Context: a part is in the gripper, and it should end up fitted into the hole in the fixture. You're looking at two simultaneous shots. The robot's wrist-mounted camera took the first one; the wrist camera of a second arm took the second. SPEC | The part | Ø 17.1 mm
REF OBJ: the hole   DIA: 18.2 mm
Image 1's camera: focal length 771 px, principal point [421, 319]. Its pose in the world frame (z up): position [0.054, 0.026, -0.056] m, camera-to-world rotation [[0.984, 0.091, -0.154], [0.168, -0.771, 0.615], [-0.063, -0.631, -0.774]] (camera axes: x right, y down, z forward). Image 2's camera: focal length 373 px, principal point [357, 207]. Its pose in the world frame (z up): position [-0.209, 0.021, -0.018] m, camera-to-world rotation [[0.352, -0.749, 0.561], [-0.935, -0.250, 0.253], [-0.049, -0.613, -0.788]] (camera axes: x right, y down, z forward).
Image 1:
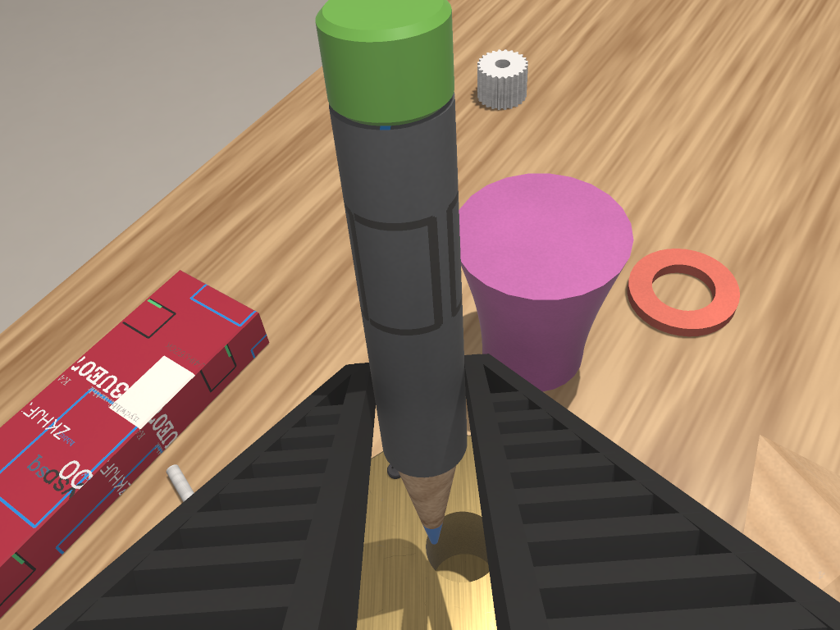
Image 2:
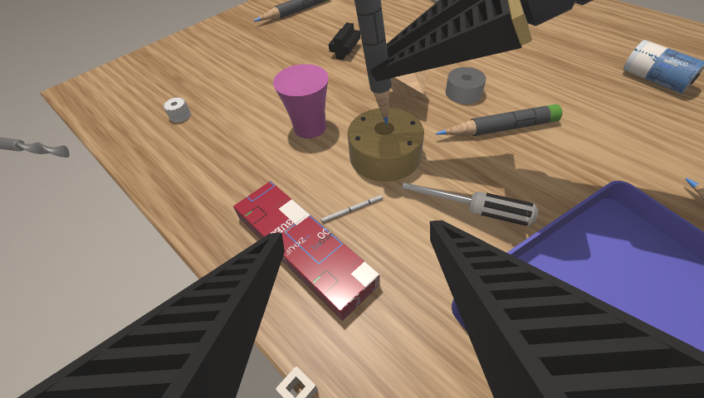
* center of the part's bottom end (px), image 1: [434, 541]
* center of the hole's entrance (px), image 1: [462, 545]
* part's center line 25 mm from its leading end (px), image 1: [428, 478]
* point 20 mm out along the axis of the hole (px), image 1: [460, 510]
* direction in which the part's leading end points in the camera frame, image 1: [0.06, 0.73, 0.68]
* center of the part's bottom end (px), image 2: [386, 124]
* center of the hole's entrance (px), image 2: [384, 128]
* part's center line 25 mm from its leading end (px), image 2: [382, 99]
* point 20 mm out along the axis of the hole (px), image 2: [384, 110]
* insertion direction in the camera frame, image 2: [0.05, 0.61, 0.79]
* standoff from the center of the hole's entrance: 10 mm
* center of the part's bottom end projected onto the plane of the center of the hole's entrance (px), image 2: [386, 133]
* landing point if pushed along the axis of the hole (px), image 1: [436, 558]
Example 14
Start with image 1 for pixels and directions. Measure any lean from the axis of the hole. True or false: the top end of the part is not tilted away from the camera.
False
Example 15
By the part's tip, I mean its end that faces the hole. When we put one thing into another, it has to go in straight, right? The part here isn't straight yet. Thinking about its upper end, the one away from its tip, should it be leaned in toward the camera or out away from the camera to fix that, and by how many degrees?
In toward the camera, 8 degrees.
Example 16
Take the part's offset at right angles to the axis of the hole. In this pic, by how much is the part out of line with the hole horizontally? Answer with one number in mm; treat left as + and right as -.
+7 mm
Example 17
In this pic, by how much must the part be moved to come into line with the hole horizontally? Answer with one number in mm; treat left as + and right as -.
-7 mm
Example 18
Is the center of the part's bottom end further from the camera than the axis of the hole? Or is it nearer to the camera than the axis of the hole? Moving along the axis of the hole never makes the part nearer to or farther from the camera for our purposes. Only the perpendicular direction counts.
nearer
